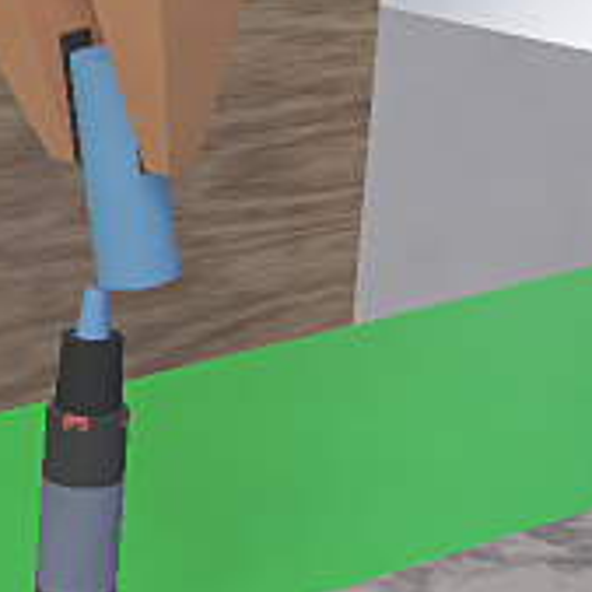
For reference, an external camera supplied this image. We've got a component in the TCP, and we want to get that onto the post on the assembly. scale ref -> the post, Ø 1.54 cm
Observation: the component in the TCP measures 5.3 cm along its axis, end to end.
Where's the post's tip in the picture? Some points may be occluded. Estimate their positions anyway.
(96, 287)
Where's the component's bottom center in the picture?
(138, 277)
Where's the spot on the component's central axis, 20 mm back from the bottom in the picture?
(128, 193)
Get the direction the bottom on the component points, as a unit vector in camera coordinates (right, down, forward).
[0.09, 0.97, 0.21]
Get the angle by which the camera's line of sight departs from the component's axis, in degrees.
73°
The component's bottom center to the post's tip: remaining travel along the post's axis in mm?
2 mm
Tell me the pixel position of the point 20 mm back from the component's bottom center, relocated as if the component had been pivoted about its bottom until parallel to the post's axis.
(144, 192)
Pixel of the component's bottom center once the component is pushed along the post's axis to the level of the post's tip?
(138, 285)
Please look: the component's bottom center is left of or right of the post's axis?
right
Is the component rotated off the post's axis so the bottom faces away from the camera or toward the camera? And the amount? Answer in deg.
away, 2°
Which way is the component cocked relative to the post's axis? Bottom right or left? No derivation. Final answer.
right
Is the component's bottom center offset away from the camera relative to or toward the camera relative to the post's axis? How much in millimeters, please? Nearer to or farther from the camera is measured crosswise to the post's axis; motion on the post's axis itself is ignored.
Unclear from this view: somewhere between 1 mm toward and 12 mm away. I'd look again from closer, or from another side.
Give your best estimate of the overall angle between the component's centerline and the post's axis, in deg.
11°
